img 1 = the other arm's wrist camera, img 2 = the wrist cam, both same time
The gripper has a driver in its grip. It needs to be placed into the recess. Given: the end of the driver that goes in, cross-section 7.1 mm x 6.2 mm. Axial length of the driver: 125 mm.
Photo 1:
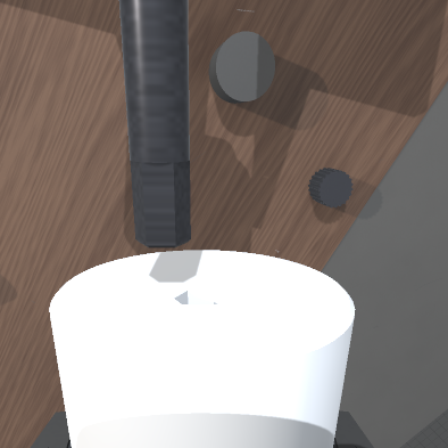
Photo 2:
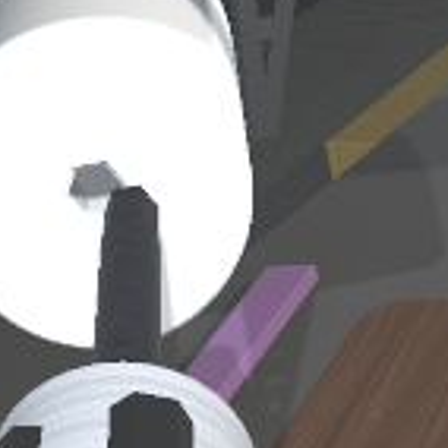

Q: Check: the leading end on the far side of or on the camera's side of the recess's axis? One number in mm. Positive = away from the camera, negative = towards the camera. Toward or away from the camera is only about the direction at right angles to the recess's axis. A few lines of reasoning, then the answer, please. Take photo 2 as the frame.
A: Photo 2: leading end at x=131, y=210, recess at x=95, y=195
Photo 1: leading end at x=163, y=242, recess at x=200, y=293
Let g be the gap along the axis, d the offset away from photo 2's camera, and s the offset to the right in photo 2
s ≈ 4.6 mm
In photo 2 it looks 1.2 mm out along the axis: 0.37 g + 0.93 d - 0.03 s = 1.2
In photo 1 it looks 6.5 mm out along the axis: 0.93 g + 0.35 d + 0.09 s = 6.5
Solving: g = 7.1 mm, d = -1.4 mm
=> -1.4

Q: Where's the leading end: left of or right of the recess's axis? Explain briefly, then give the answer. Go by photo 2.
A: Leading end at x=131, y=210, recess at x=95, y=195
Gap along the axis ≈ 7.0 mm
Pushed straight in, it lands at x=131, y=188
Its miss has a component of 36.1 px right
Scale that way ≈ 7.76 px/mm
Offset = 36.1 / 7.76 = 4.7 mm
=> right
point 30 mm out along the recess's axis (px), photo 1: x=200, y=29
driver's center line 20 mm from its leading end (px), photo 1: x=156, y=62
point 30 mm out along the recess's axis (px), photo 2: x=86, y=303
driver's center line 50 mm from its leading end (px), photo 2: x=125, y=425
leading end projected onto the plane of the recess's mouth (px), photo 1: x=165, y=293
